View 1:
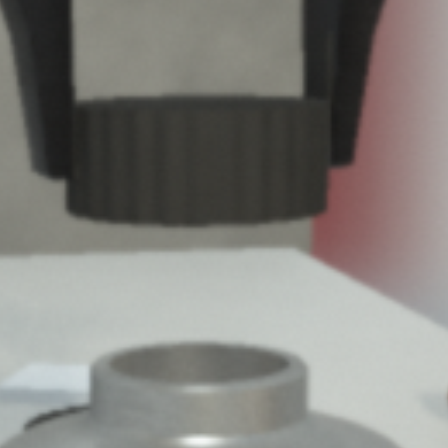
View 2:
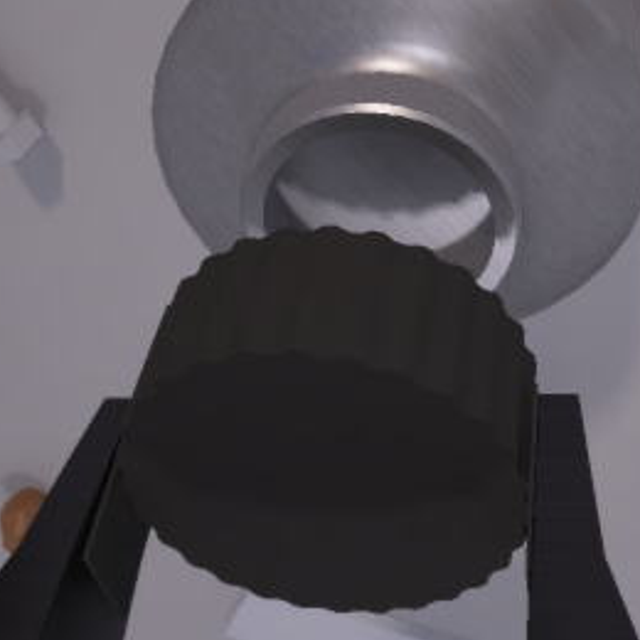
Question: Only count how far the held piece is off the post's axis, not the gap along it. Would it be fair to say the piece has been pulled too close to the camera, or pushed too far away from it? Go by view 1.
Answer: pushed
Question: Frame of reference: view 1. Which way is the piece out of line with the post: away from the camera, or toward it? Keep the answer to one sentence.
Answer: It is out of line away from the camera.
